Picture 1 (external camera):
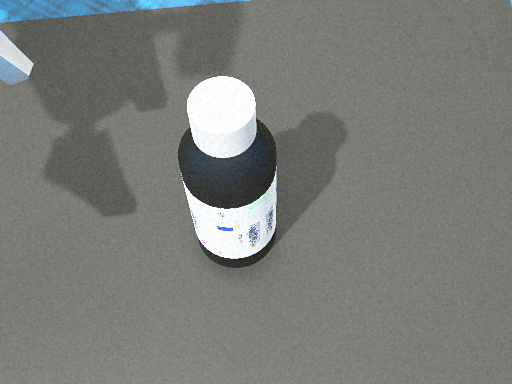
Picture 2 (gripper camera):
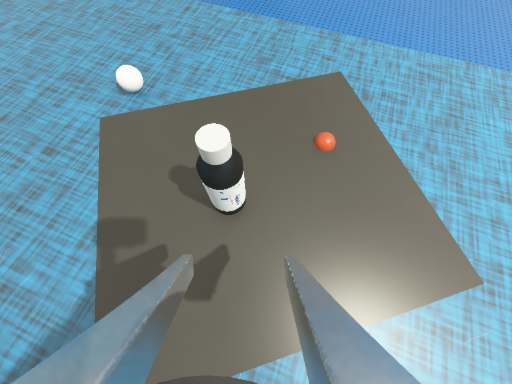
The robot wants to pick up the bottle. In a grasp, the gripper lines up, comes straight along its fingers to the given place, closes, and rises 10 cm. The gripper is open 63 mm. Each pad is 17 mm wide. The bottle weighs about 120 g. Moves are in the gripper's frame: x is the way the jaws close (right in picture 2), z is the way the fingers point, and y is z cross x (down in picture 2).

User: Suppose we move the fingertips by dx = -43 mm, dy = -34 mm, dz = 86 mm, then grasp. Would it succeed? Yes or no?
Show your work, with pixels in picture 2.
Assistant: Open fingertips: [174, 193] and [233, 193]
Their height above the table: 61 mm
Way in: a finger hits the bottle at [232, 187].
Answer: No

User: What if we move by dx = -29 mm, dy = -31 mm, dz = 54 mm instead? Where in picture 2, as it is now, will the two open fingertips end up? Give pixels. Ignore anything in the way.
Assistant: [176, 203] and [245, 203]

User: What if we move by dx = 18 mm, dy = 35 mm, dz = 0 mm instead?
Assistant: [219, 309] and [307, 309]

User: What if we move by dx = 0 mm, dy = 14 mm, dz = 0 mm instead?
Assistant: [194, 282] and [283, 282]

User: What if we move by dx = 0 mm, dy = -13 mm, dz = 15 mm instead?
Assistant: [198, 238] and [281, 238]

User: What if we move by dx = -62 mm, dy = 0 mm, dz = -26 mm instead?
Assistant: [69, 289] and [181, 289]

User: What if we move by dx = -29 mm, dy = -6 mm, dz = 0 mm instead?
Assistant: [149, 256] and [241, 256]

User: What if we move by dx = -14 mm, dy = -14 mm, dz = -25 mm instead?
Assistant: [153, 265] and [266, 265]

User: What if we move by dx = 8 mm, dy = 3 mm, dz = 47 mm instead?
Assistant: [216, 241] and [285, 241]
